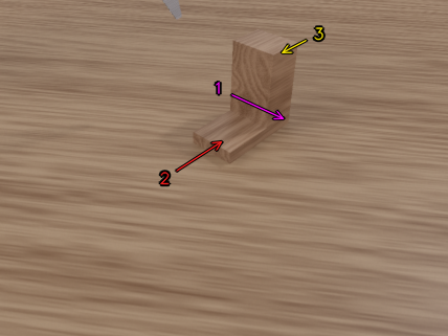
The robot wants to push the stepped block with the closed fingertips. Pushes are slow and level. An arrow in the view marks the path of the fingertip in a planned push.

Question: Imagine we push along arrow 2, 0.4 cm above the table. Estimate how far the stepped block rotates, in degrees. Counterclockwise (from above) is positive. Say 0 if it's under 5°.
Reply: 0
